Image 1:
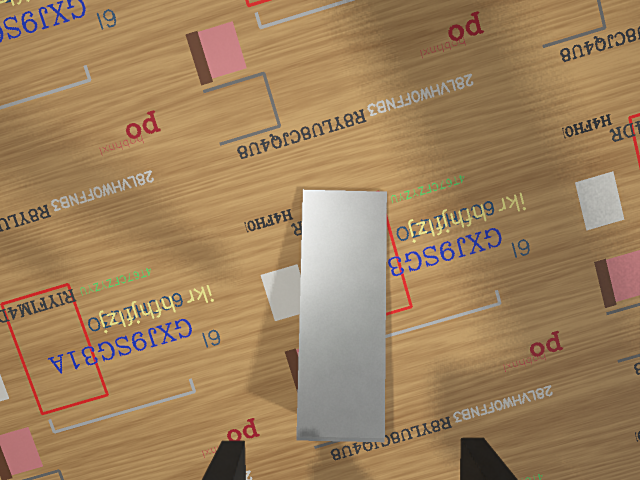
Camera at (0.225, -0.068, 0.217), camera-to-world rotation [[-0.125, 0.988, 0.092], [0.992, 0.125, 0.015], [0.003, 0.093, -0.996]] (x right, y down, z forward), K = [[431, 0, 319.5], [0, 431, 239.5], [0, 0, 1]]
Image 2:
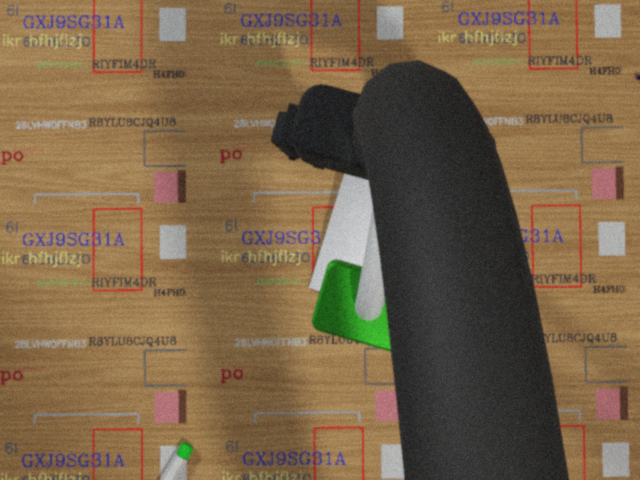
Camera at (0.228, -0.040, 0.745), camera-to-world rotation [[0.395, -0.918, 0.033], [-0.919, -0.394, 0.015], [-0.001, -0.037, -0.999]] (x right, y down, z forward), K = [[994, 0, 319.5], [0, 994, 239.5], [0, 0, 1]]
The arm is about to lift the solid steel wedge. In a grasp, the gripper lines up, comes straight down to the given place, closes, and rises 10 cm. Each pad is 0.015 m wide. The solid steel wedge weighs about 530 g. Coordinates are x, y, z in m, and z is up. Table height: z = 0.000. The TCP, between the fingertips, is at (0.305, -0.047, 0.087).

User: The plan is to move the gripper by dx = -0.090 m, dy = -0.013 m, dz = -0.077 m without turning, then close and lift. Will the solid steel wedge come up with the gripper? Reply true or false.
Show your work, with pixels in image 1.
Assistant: Open fingertips: (267, 182) and (410, 180)
Their height above the table: 0.010 m
Way in: clear.
Between the pads: nothing. They close 0.007 m short of it.
Answer: false

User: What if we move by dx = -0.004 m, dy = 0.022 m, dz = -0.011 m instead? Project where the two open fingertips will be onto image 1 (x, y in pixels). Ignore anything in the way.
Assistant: (317, 439) and (516, 437)

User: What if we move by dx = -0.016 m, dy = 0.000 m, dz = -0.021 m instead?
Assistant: (260, 387) and (448, 385)

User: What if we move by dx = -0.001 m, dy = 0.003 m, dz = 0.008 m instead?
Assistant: (250, 478) and (478, 475)

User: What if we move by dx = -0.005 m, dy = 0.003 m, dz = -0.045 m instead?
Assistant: (272, 388) and (433, 386)
